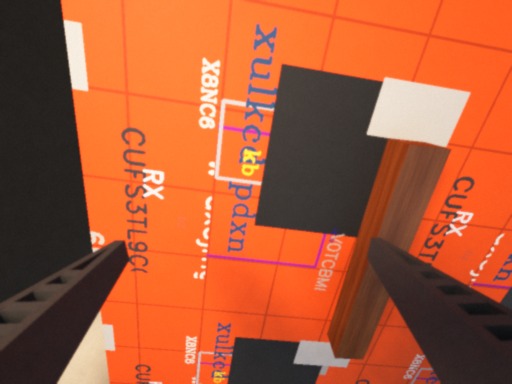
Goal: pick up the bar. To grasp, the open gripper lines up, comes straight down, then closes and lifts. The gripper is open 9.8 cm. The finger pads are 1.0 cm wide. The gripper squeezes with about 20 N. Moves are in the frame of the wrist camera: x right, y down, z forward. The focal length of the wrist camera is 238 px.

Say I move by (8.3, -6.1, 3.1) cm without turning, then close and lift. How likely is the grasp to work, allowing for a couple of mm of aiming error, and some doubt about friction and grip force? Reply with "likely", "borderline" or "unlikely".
unlikely

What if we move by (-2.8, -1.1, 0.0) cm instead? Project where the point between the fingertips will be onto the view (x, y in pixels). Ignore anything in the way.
(181, 222)

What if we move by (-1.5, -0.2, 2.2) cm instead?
(221, 233)

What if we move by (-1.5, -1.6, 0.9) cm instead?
(216, 208)

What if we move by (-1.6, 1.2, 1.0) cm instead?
(213, 271)
